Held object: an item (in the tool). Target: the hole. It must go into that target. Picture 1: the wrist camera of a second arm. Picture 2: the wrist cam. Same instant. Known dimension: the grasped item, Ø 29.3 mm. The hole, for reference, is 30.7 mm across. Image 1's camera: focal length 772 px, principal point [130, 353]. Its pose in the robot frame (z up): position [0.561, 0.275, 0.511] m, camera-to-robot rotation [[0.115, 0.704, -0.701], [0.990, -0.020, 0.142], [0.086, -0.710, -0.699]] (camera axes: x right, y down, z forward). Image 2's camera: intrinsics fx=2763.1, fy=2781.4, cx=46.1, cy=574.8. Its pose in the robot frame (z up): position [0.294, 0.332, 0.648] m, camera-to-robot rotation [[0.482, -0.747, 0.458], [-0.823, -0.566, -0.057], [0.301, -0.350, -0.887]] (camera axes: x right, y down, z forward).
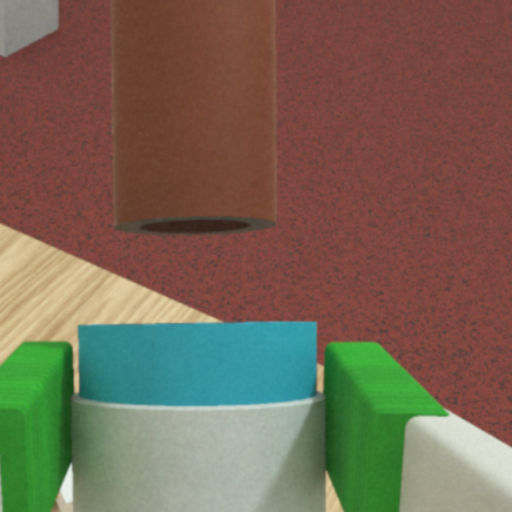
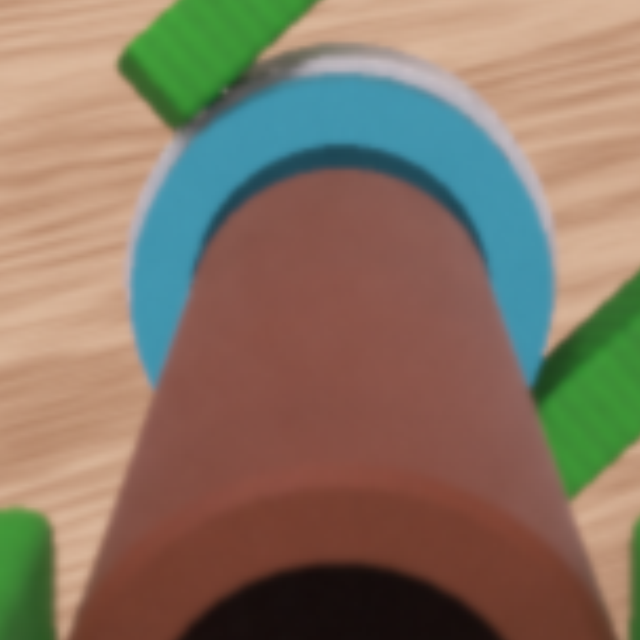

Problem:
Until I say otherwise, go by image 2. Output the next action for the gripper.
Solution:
It's lined up and straight, so guide it straight in.
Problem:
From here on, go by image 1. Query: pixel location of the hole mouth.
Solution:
[195, 323]
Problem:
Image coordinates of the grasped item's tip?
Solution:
[194, 226]
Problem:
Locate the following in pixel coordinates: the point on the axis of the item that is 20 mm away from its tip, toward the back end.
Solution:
[193, 115]
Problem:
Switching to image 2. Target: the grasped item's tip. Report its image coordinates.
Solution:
[339, 323]
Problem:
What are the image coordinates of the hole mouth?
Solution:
[339, 296]
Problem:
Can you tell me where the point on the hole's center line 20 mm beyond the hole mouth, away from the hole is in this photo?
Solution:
[339, 327]
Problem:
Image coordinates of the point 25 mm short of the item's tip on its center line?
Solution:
[339, 369]
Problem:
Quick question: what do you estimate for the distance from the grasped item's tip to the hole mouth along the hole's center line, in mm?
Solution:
17.6
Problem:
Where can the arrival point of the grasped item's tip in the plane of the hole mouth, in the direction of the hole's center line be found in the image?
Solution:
[339, 296]
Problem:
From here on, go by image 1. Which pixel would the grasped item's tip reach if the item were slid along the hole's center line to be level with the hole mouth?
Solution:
[195, 323]
